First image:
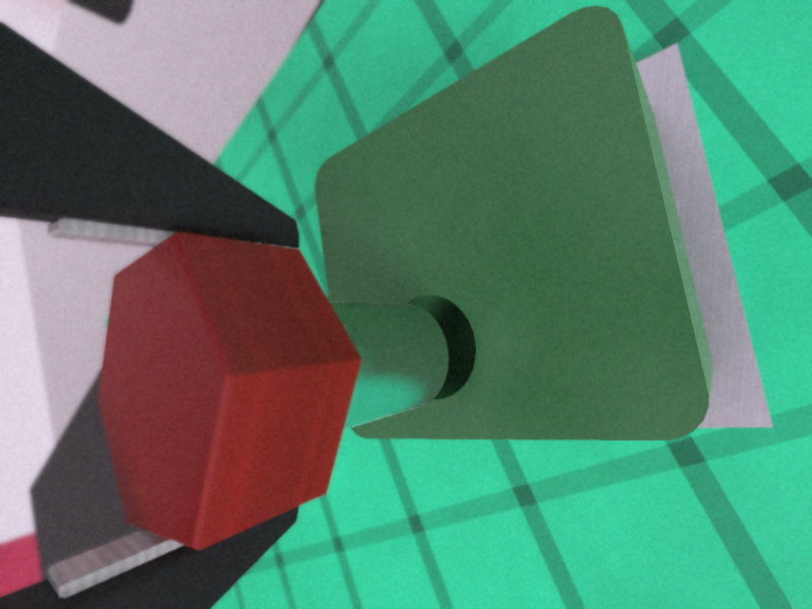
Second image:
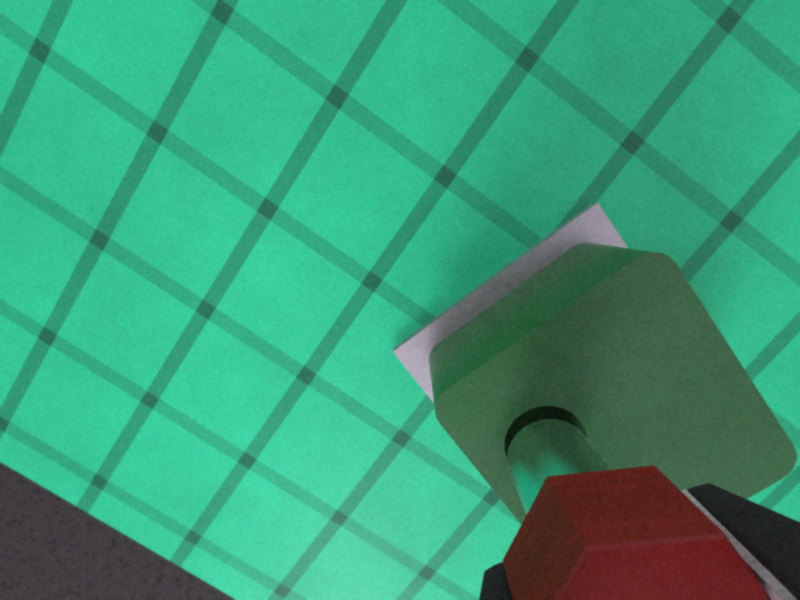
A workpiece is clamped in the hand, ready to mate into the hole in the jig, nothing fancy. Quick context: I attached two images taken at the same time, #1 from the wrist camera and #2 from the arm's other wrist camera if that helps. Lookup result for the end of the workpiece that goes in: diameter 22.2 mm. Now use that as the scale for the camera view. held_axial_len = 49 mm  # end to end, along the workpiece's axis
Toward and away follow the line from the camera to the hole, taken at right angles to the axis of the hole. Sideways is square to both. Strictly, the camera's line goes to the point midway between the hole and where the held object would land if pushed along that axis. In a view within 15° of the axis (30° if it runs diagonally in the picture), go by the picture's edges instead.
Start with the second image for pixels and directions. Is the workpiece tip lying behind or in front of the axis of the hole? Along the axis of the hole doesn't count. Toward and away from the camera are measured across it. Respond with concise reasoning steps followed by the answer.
The second image: leading end at (548, 457), hole at (545, 444)
The first image: leading end at (404, 355), hole at (429, 346)
Let g be the gap along the axis, d the offset away from the second image's camera, and s the offset to the right in the second image
s ≈ -1.2 mm
In the second image it looks 3.3 mm out along the axis: 0.57 g + 0.82 d + 0.01 s = 3.3
In the first image it looks 5.5 mm out along the axis: 0.57 g - 0.82 d - 0.09 s = 5.5
Solving: g = 7.6 mm, d = -1.3 mm
So: In front
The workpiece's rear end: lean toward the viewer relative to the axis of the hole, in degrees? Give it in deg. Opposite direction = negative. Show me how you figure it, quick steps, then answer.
If it were straight, the workpiece would be seen about 36° from end-on
It's seen about 35° from end-on
Its rear end leans 36 - 35 = 1° toward the viewer, so its leading end points away from the viewer
So: 1
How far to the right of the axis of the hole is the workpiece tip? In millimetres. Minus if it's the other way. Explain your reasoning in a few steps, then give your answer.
Leading end at (548, 457), hole at (545, 444)
Gap along the axis ≈ 7.6 mm
Pushed straight in, it lands at (539, 442)
Its miss has a component of 4.2 px to the left
Scale that way ≈ 3.54 px/mm
Offset = 4.2 / 3.54 = 1.2 mm
So: -1.2
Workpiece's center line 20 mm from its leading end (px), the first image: (332, 365)
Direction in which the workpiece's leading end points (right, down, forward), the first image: [0.63, 0.01, 0.78]
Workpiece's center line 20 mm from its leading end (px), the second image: (579, 508)
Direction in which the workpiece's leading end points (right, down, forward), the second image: [0.03, -0.17, 0.98]
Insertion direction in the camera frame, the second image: [0.03, -0.20, 0.98]
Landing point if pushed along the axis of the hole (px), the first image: (424, 352)
